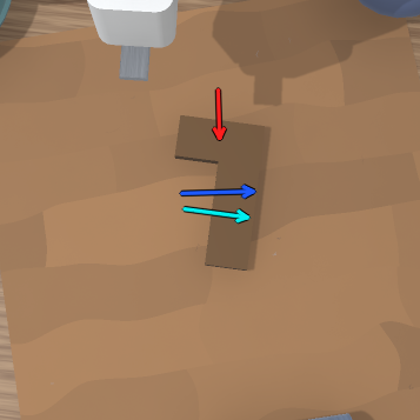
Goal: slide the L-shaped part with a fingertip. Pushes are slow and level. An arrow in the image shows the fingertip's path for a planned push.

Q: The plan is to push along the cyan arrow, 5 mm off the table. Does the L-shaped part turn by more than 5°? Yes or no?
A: Yes
